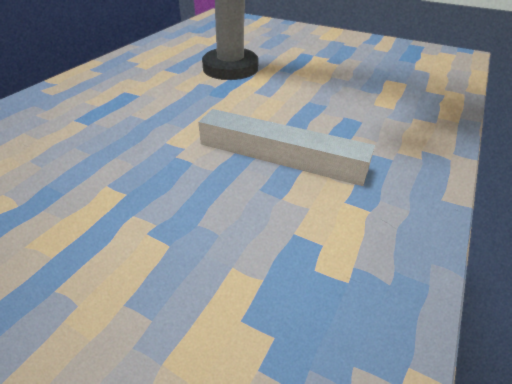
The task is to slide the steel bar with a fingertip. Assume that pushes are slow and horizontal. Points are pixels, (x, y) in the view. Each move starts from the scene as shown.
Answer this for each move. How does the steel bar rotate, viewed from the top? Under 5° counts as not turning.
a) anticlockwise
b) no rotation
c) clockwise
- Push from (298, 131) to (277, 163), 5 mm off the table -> c
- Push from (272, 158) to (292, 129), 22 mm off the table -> a
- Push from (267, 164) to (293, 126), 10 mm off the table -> c
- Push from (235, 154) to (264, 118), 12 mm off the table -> c
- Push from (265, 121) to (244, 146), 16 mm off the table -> a
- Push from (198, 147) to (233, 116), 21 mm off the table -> c
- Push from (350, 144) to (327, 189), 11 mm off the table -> c
